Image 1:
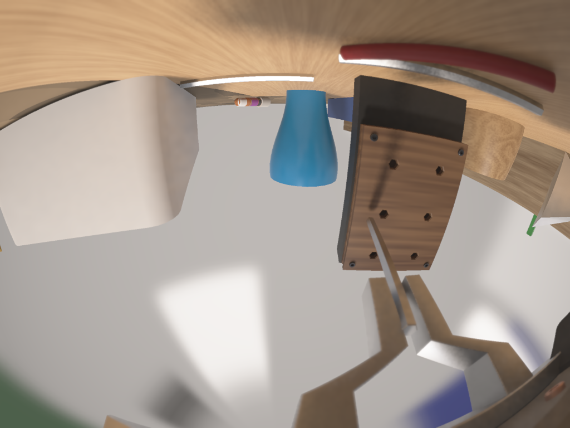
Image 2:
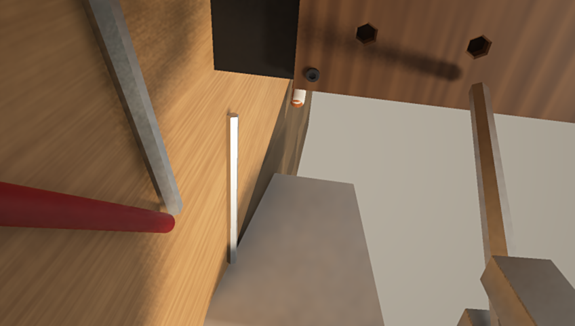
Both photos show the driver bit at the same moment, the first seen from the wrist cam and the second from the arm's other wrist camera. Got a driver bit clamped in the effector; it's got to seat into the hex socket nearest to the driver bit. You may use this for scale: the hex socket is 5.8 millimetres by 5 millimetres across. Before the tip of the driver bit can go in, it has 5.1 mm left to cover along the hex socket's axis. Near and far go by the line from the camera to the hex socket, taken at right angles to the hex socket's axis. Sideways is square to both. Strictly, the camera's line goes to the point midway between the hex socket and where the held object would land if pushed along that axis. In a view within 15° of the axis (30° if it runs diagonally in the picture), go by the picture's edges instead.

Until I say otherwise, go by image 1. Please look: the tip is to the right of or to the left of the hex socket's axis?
left

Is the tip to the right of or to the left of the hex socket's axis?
left

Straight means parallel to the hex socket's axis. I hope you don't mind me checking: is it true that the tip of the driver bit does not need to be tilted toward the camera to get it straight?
No
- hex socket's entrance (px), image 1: (384, 214)
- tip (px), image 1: (370, 220)
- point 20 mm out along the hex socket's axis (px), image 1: (394, 232)
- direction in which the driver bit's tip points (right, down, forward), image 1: [0.21, -0.31, 0.93]
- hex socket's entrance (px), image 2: (478, 47)
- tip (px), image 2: (478, 89)
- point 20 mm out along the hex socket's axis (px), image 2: (500, 79)
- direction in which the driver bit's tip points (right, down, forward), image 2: [0.27, -0.65, 0.71]
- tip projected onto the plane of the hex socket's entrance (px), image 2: (473, 81)
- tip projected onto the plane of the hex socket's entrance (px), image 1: (368, 216)

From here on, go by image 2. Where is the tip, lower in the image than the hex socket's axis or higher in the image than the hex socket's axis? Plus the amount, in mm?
9.9 mm lower

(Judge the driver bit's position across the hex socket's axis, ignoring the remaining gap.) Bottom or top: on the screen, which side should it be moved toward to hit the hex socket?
top

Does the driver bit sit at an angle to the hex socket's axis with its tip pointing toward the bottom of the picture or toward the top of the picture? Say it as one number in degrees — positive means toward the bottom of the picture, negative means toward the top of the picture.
-6

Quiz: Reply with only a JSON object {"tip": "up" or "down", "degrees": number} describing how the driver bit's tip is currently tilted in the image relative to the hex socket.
{"tip": "up", "degrees": 6}
